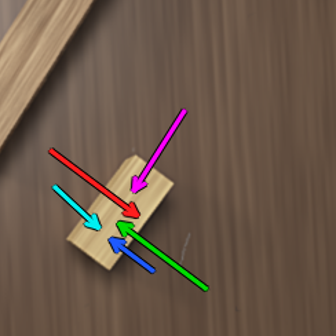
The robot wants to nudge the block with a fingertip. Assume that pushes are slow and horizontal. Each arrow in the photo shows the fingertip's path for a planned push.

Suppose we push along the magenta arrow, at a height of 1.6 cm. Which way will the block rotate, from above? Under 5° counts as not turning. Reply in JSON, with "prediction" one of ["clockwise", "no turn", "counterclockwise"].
{"prediction": "no turn"}

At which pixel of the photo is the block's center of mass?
[118, 212]

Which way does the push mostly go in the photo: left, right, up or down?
down

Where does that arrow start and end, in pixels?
From [184, 111] to [134, 190]
